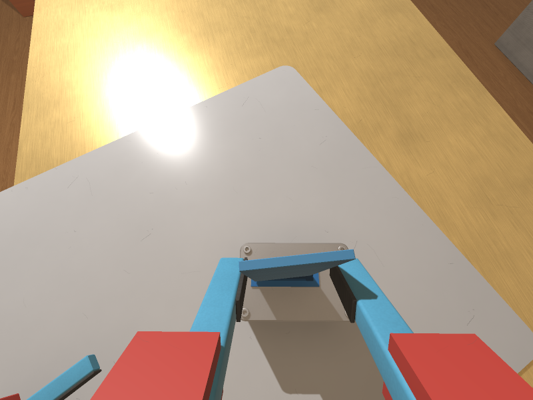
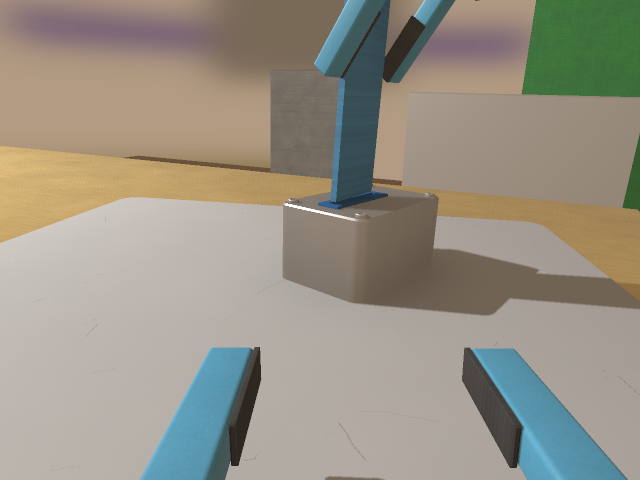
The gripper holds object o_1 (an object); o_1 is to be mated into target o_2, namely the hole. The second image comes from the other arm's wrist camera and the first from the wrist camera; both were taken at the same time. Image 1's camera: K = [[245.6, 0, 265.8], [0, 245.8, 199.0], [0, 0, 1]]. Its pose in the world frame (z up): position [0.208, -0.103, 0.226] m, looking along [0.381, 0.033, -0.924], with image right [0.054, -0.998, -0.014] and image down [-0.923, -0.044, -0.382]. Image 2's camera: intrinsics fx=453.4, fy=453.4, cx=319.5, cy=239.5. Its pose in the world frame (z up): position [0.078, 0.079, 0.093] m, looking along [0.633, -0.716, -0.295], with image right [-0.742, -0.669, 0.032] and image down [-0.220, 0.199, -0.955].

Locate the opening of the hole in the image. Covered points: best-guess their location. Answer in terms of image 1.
[284, 277]
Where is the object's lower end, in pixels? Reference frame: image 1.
[282, 276]
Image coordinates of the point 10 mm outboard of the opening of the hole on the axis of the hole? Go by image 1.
[285, 276]
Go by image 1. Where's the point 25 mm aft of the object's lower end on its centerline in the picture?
[284, 273]
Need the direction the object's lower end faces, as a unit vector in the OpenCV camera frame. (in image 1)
[0.01, 0.35, 0.94]
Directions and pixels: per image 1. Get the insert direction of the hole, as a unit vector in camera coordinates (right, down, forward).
[0.01, 0.38, 0.92]
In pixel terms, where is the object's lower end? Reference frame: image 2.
[352, 196]
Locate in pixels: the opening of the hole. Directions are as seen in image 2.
[355, 198]
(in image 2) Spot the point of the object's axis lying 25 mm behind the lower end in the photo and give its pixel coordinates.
[356, 149]
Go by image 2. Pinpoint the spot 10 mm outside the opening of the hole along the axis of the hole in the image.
[356, 179]
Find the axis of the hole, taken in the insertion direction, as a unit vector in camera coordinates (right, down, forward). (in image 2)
[-0.03, 0.95, 0.30]
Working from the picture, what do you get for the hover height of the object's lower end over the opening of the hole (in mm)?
1
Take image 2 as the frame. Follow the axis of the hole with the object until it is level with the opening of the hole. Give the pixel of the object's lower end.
[352, 198]
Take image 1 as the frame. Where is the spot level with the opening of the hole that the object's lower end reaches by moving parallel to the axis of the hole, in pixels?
[282, 276]
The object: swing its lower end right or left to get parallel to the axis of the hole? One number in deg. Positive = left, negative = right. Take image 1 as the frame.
0
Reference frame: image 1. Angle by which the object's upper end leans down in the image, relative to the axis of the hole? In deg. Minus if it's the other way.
2
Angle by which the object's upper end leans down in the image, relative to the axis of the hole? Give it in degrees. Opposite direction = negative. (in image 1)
2
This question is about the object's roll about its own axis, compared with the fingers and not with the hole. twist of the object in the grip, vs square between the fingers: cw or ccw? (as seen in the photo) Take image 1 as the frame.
ccw
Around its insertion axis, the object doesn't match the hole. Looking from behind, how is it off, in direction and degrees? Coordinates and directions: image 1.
Counter-clockwise by 6°
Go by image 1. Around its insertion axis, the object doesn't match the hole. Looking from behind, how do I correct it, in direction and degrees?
Clockwise by 6°
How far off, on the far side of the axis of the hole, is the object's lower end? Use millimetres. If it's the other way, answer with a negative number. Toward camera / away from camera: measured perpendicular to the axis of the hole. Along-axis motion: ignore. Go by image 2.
-1
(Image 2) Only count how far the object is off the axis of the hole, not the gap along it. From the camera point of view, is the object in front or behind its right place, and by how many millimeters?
In front, 1 mm
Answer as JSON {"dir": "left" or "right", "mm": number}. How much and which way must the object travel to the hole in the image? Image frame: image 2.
{"dir": "right", "mm": 2}
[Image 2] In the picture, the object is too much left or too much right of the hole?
Too much left
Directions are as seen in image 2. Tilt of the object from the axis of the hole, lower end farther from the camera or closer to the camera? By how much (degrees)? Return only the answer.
1° farther
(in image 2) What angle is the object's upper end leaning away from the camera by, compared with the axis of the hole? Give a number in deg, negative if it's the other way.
-1
